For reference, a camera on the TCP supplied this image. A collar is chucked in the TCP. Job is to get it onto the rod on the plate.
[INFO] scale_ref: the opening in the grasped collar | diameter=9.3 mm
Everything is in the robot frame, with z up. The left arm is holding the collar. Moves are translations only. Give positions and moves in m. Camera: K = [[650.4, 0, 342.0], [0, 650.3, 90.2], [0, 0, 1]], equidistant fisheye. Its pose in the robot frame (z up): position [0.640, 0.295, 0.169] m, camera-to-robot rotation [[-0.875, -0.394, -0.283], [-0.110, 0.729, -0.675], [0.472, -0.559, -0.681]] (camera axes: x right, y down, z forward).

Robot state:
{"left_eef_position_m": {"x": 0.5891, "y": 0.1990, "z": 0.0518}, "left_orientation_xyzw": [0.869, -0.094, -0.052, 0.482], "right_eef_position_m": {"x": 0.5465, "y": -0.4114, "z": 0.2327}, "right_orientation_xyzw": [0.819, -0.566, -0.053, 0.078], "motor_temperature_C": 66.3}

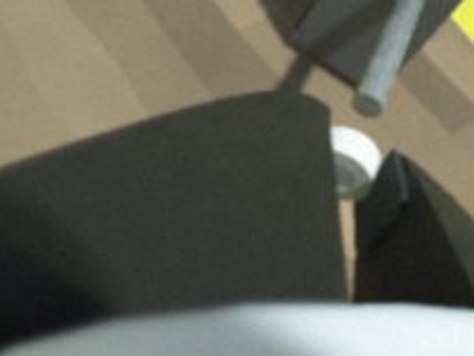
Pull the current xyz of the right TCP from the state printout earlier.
{"x": 0.5465, "y": -0.4114, "z": 0.2327}

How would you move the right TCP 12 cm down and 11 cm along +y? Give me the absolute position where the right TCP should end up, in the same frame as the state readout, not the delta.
{"x": 0.5465, "y": -0.3014, "z": 0.1127}
